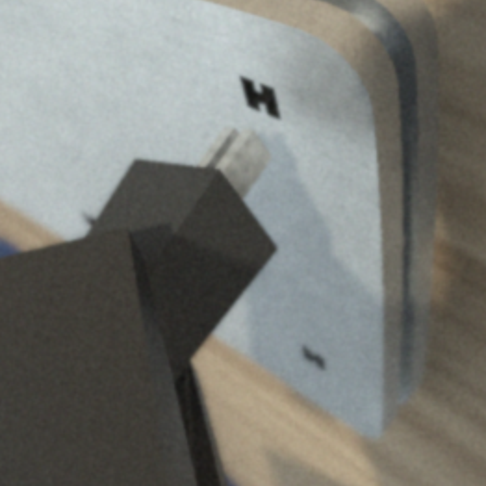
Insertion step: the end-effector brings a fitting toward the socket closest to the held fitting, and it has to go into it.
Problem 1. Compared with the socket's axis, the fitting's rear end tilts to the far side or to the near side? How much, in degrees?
far side, 1 degree

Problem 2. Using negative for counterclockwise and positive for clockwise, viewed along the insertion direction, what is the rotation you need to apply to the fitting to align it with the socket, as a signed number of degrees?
+18°

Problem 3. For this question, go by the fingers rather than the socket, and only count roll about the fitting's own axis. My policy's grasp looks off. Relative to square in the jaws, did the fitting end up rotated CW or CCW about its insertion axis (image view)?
CCW

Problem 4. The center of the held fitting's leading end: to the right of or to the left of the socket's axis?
right

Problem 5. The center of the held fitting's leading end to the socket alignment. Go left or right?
left

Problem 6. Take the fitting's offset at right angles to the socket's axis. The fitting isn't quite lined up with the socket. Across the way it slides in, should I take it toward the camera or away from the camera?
away

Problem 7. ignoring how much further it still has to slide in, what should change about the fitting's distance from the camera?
make it farther

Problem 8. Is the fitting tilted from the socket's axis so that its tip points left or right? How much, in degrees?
left, 8 degrees

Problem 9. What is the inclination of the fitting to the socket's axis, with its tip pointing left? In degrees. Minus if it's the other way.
8
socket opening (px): [260, 97]
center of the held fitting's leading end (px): [249, 141]
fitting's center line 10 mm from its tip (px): [189, 224]
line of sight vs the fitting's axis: 63 degrees
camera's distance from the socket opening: 7.2 cm
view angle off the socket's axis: 58 degrees
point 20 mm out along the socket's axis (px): [118, 240]
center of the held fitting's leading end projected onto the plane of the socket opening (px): [278, 110]
